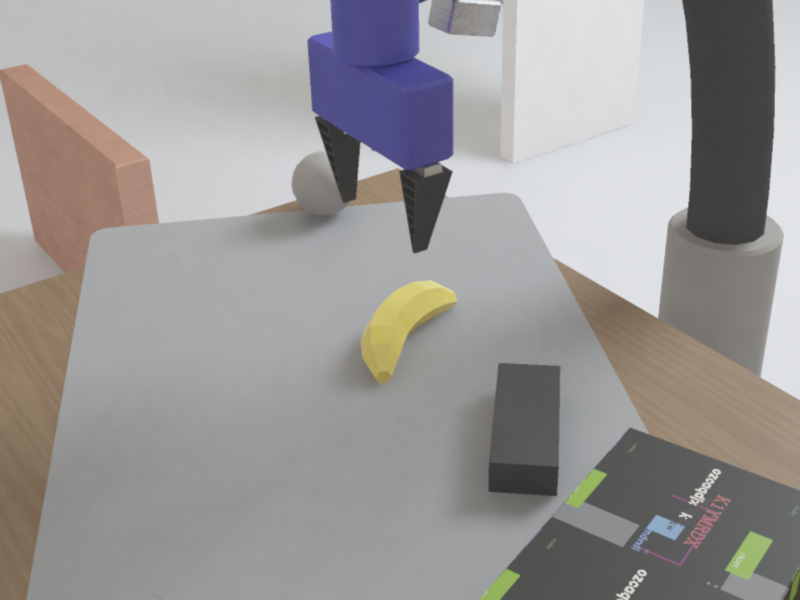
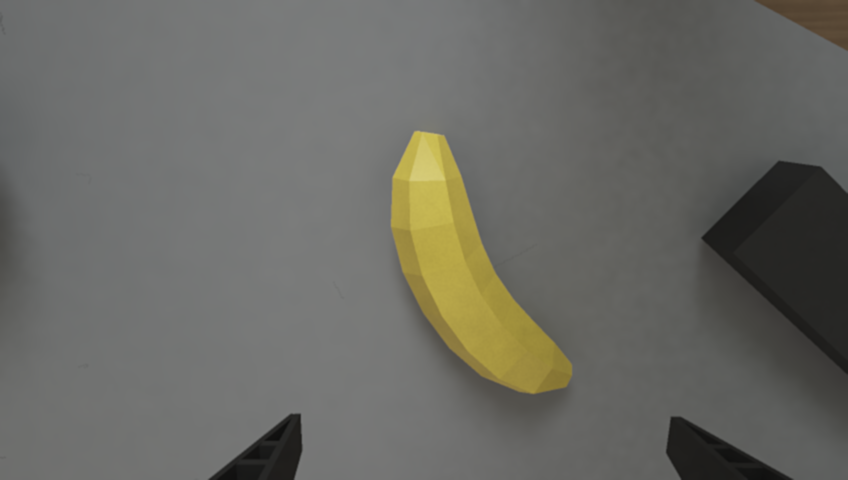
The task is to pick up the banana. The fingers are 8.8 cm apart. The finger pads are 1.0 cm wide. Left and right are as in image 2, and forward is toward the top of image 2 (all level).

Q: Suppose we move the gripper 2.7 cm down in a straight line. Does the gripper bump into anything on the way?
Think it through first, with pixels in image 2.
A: Path of the gripper's tip: (485, 433) to (474, 378)
Height above the table: 9.2 cm to 6.5 cm
Nothing is in the way.
Answer: No
